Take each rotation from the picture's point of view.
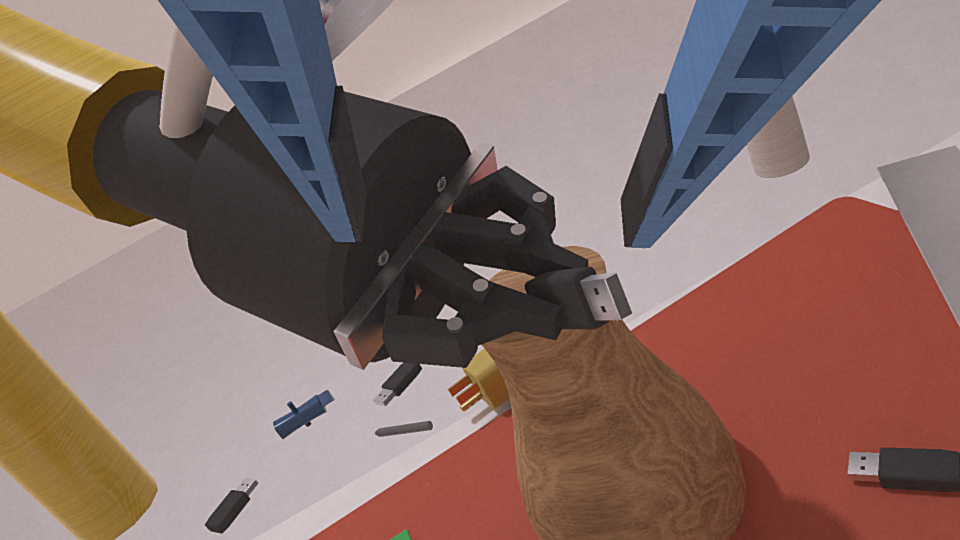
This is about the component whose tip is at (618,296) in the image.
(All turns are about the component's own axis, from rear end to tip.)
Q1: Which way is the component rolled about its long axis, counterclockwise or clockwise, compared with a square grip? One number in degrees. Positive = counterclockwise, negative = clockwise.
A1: -25
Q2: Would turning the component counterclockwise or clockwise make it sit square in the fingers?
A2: counterclockwise
